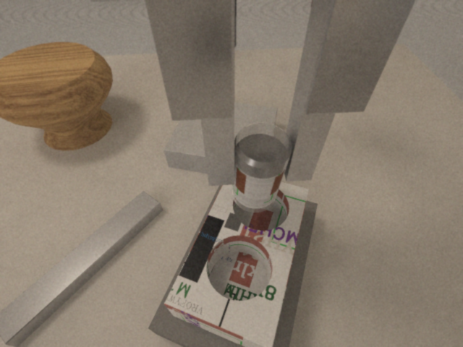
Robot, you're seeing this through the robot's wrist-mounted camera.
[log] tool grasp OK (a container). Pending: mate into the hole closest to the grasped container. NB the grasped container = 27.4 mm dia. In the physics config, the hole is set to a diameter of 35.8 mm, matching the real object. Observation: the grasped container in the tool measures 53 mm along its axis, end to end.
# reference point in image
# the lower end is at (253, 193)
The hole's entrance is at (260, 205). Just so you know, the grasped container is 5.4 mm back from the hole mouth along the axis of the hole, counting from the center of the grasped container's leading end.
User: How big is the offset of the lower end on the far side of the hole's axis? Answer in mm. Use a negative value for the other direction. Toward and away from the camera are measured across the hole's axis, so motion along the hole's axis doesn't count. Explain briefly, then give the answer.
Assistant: Lower end at (253, 193), hole at (260, 205)
Gap along the axis ≈ 5.4 mm
Pushed straight in, it lands at (253, 198)
Its miss has a component of 5.3 px away from the camera
Scale that way ≈ 1.3 px/mm
Offset = 5.3 / 1.3 = 4.1 mm
Answer: 4.1
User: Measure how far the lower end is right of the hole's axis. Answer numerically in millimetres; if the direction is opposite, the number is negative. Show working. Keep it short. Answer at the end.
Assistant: Lower end at (253, 193), hole at (260, 205)
Gap along the axis ≈ 5.4 mm
Pushed straight in, it lands at (253, 198)
Its miss has a component of 8.3 px left
Scale that way ≈ 1.56 px/mm
Offset = 8.3 / 1.56 = 5.3 mm
Answer: -5.3
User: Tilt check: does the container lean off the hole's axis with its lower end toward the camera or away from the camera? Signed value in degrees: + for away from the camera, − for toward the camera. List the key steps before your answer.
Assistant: If it were straight, the container would be seen about 35° from end-on
It's seen about 28° from end-on
Its upper end leans 35 - 28 = 7° toward the camera, so its lower end points away from the camera
Answer: 7
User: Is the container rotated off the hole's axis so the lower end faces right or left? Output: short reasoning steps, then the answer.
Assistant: Lower end at (253, 193)
50 mm back along its center line: (262, 145)
If it were straight, that would be at (259, 135)
The difference has a component of 4.6 px right
At about 2.09 px/mm, that's 4.6 / 2.09 = 2.2 mm
Its upper end leans asin(2.2 / 50) = 3° that way, so its lower end points left
Answer: left
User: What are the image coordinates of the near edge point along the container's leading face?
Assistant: (251, 210)
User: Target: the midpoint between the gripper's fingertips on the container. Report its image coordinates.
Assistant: (258, 172)
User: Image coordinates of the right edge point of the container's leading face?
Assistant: (272, 196)
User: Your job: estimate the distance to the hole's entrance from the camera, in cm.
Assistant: 17.2 cm
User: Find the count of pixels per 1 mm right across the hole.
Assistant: 1.6
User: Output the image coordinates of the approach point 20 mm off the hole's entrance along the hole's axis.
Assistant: (263, 186)
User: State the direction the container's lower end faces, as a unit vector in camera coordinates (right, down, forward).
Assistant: [-0.02, 0.53, 0.85]
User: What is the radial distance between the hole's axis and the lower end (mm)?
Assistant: 6.7
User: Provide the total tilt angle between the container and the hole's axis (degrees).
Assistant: 8
